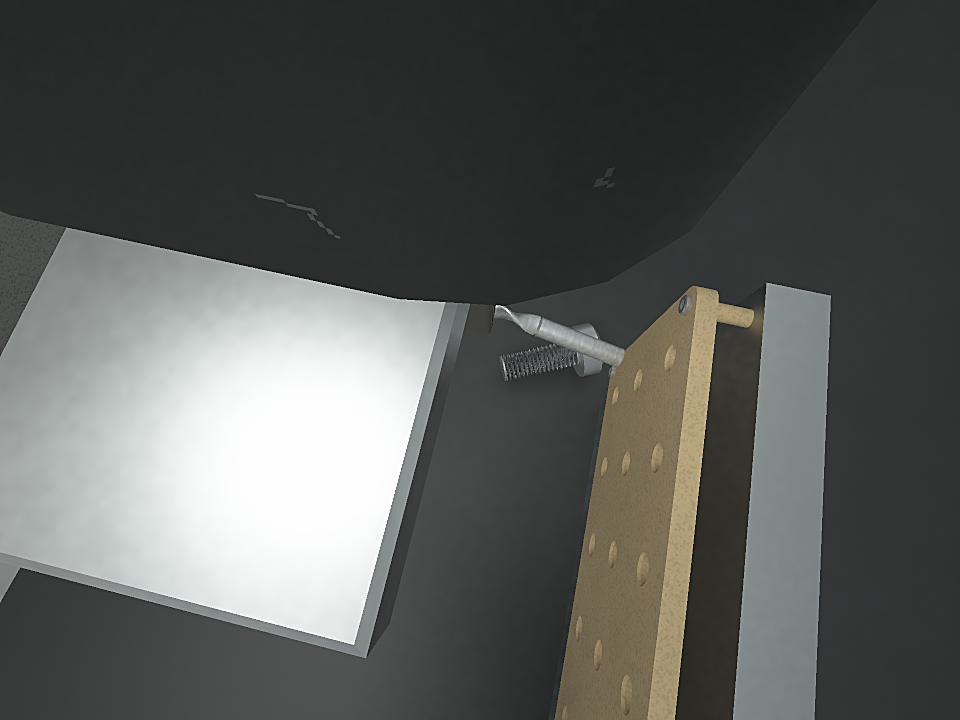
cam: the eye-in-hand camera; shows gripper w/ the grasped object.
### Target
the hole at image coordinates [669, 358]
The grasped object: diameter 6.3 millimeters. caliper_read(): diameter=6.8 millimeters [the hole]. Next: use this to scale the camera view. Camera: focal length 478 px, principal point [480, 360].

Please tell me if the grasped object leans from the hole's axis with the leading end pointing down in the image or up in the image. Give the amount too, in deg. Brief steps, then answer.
Leading end at [621, 358]
30 mm back along its center line: [534, 325]
If it were straight, that would be at [529, 338]
The difference has a component of 14.2 px up in the image
At about 3.14 px/mm, that's 14.2 / 3.14 = 4.5 mm
Its back end leans asin(4.5 / 30) = 9° that way, so its leading end points down in the image
So: 9 degrees down

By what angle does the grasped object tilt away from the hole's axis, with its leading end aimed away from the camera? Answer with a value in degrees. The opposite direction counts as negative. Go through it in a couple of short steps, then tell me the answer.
If it were straight, the grasped object would be seen about 77° from end-on
It's seen about 70° from end-on
Its back end leans 77 - 70 = 7° towards the camera, so its leading end points away from the camera
So: 7

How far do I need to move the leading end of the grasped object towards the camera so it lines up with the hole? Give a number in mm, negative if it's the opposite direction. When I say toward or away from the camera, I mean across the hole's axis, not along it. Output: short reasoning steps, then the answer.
Leading end at [621, 358], hole at [669, 358]
Gap along the axis ≈ 9.0 mm
Pushed straight in, it lands at [649, 364]
Its miss has a component of 18.6 px away from the camera
Scale that way ≈ 1.02 px/mm
Offset = 18.6 / 1.02 = 18.2 mm
So: 18.2

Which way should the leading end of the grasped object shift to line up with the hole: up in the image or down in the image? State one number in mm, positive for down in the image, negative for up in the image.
-3.1

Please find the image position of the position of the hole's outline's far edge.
[666, 357]

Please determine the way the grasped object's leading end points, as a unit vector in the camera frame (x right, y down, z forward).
[0.93, 0.35, 0.09]
